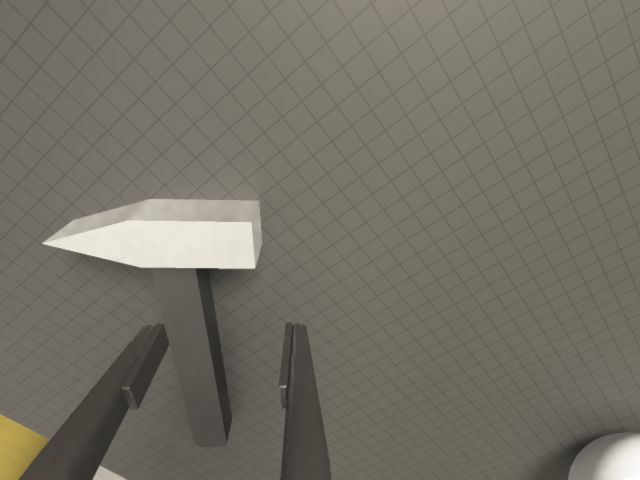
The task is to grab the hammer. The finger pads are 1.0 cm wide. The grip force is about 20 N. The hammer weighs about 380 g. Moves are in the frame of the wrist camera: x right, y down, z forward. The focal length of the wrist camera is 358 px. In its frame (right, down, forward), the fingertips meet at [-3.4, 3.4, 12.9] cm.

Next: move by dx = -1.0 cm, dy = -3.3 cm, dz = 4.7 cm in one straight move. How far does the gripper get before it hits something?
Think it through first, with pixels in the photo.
Path of the gripper's tip: [226, 332] to [232, 241]
Height above the table: 6.7 cm to 1.0 cm
After 4.5 cm, a finger hits the hammer at [181, 267].
Answer: About 4.5 cm

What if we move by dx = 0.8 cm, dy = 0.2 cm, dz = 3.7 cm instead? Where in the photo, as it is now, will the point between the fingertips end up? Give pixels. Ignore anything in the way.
[265, 317]

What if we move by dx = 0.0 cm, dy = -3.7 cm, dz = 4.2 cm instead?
[249, 232]
